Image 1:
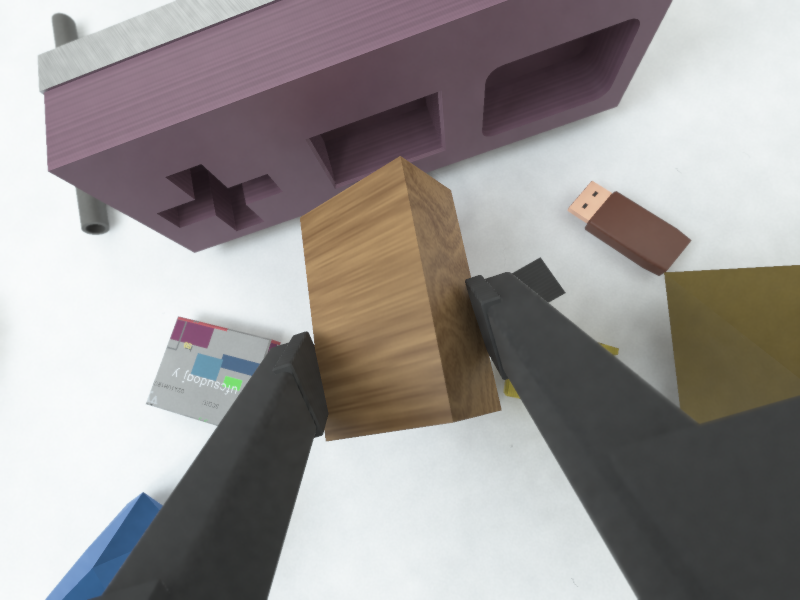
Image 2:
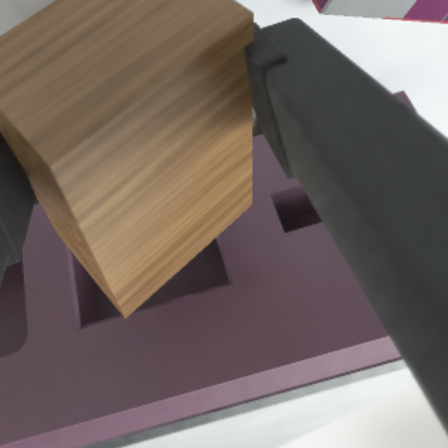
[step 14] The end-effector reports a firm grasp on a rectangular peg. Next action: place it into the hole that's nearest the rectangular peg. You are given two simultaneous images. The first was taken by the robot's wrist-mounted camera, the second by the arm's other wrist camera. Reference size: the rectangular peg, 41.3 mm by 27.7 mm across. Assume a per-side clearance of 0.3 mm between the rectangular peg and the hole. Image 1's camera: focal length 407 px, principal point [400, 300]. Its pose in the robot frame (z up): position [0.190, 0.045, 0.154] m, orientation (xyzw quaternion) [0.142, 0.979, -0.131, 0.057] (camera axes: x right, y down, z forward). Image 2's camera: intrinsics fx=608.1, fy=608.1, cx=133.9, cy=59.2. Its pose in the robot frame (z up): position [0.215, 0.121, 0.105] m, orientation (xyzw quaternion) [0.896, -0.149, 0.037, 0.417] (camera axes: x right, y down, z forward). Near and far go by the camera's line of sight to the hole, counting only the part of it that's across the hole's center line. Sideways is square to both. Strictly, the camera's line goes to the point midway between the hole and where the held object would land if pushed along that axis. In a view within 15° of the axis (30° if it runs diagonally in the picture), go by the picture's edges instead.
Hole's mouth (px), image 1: [382, 145]
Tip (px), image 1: [375, 203]
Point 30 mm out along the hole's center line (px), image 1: [407, 222]
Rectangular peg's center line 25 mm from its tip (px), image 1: [387, 276]
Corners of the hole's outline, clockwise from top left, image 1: [309, 140], [438, 93], [443, 149], [336, 186]
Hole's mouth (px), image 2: [143, 253]
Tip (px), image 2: [154, 219]
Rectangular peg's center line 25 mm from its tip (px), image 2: [141, 170]
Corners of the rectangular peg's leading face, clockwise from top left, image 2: [58, 234], [178, 137], [252, 204], [125, 319]
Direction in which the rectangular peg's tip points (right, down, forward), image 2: [0.14, 0.63, 0.76]
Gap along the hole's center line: 20.9 mm
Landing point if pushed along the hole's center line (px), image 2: [171, 250]
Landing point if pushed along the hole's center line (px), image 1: [359, 150]
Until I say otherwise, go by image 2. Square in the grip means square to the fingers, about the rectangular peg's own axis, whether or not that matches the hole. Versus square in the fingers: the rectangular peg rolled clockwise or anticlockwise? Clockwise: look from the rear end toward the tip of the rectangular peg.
Anticlockwise
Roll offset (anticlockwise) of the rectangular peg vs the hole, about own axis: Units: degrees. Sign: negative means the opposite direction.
28
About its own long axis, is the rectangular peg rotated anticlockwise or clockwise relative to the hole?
Anticlockwise
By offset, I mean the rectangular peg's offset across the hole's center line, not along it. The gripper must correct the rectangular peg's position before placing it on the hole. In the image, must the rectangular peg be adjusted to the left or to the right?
To the left
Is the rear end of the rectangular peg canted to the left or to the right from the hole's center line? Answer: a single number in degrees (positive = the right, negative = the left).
6
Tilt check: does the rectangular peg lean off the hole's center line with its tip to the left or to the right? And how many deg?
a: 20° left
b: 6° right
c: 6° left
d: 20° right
c
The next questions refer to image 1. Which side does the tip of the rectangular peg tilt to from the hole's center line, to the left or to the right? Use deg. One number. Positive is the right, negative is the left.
7
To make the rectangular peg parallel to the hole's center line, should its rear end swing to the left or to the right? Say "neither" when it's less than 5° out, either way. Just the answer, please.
Right
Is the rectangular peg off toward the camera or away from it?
toward
